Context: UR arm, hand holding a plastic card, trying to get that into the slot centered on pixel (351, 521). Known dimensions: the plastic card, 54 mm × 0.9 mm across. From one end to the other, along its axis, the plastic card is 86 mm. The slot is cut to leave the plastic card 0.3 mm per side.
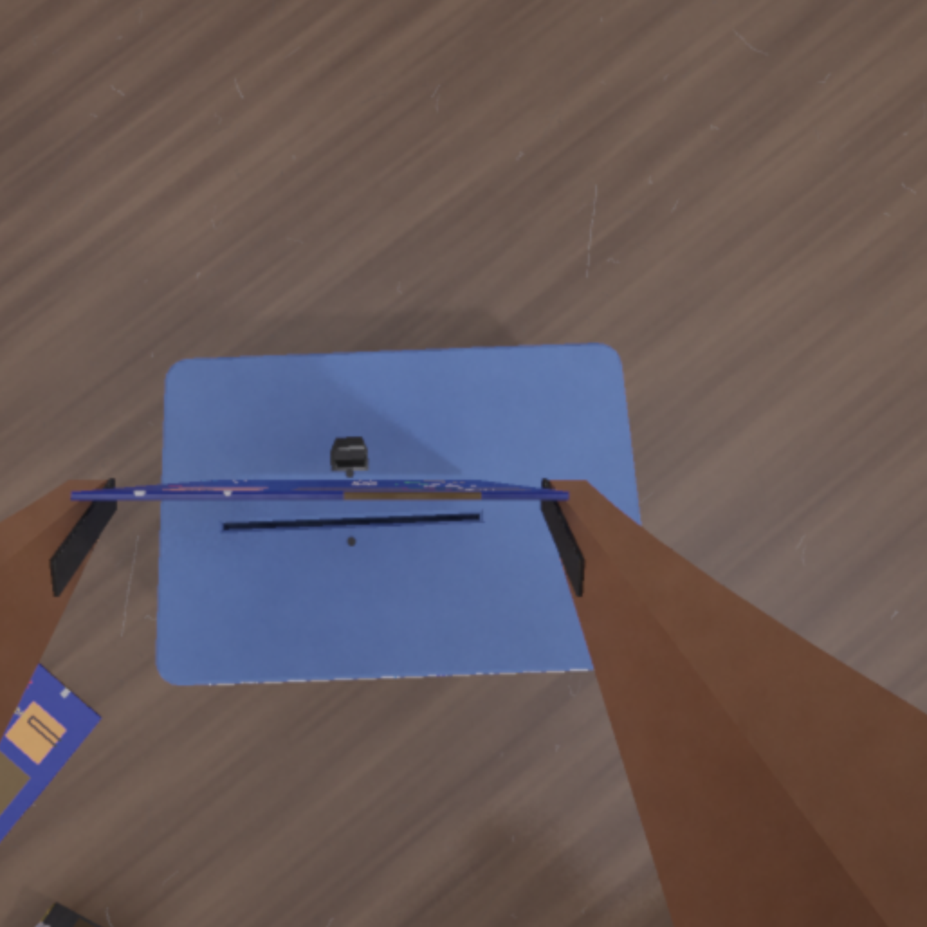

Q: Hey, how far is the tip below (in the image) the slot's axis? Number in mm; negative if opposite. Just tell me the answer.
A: -7.6
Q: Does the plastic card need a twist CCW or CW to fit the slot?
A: It needs a 2° twist CCW.
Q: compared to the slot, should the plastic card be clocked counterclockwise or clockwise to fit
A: counterclockwise
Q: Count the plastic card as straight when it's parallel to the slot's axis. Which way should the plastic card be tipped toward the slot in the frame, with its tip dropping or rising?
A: dropping
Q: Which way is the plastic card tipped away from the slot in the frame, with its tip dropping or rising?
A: rising
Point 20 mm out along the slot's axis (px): [346, 510]
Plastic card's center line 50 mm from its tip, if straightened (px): [332, 435]
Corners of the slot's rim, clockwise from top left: [225, 522], [476, 512], [476, 519], [225, 529]
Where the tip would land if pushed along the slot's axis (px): [348, 485]
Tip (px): [347, 481]
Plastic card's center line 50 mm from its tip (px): [335, 487]
